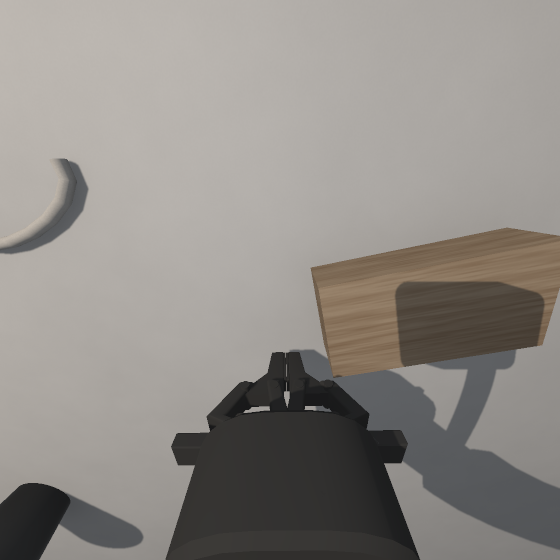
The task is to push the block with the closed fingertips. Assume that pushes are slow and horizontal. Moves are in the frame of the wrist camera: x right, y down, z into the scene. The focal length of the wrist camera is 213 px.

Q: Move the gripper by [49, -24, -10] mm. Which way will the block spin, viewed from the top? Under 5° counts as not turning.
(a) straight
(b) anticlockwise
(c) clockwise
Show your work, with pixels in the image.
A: The push goes from [285, 357] to [368, 323].
In the image, it goes mostly right.
The center of mass is at [418, 303].
The push's line passes through the center of mass.
Pushing right, through the center of mass, slides it with almost no turn.
Answer: a
